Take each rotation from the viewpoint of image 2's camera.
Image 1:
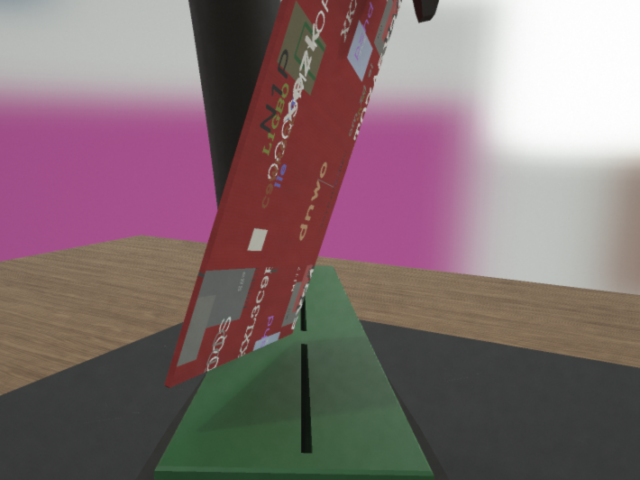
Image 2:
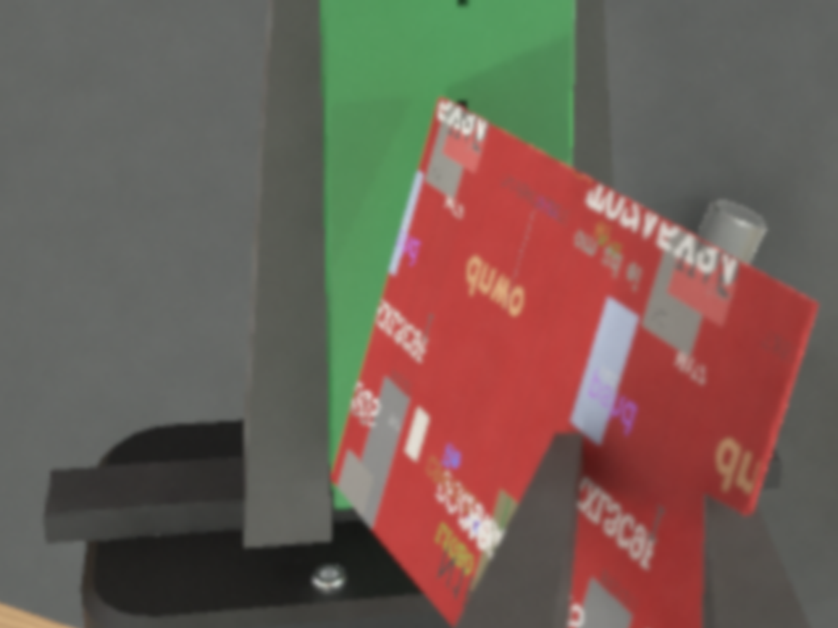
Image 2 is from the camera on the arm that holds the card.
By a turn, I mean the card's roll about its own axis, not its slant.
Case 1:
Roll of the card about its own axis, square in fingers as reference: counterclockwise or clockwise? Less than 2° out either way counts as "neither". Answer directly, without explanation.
Clockwise
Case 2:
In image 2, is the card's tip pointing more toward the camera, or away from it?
Away
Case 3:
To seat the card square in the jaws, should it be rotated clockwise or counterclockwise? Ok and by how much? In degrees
17° counterclockwise
